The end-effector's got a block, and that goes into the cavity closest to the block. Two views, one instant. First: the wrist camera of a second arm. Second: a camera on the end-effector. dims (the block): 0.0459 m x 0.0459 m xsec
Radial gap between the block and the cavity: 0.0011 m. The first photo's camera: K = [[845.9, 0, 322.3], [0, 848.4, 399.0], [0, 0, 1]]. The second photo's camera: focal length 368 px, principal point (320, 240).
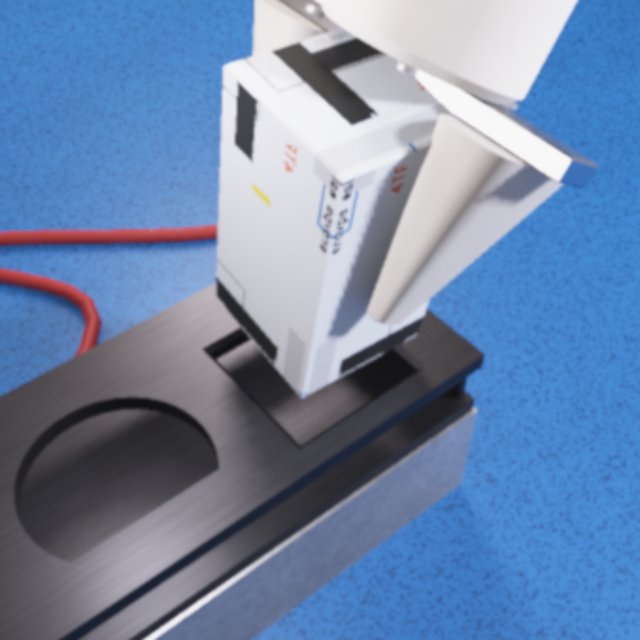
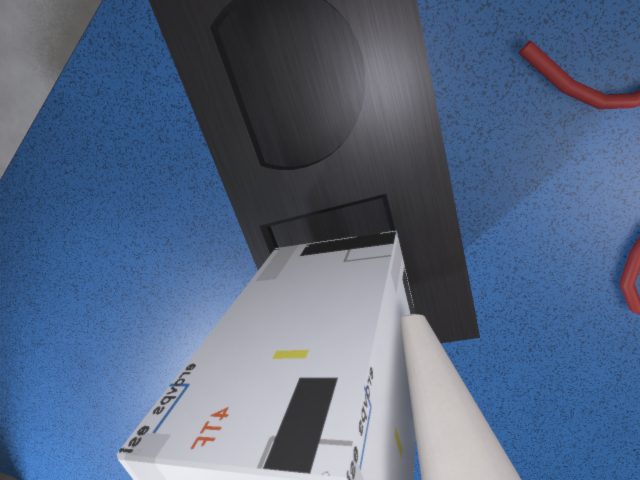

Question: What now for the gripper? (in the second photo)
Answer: Swing the block's rear end 5.8 degrees to the right and 6.1 degrees toward the viewer, pivoting on its tip. Move the block 5.7 mm to the left and 2.5 mm toward the viewer. Then slide it straight in.
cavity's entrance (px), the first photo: (313, 357)
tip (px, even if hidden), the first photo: (316, 317)
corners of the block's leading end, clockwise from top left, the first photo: (218, 298), (329, 247), (414, 335), (301, 397)
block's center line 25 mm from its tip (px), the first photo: (326, 261)
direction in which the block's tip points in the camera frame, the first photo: [-0.13, 0.57, 0.81]
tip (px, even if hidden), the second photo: (348, 292)
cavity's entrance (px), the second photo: (338, 268)
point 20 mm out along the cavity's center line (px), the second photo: (332, 294)
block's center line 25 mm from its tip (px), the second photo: (333, 336)
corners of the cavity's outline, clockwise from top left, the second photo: (265, 228), (382, 199), (410, 307), (302, 326)
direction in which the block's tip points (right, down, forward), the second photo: [0.27, -0.46, 0.85]
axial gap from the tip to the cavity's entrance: 12.2 mm
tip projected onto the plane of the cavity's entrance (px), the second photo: (351, 276)
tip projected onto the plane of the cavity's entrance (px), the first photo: (316, 343)
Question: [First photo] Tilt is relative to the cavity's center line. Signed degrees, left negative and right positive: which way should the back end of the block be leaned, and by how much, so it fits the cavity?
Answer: -7.2°
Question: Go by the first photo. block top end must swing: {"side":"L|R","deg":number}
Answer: {"side":"L","deg":7.2}
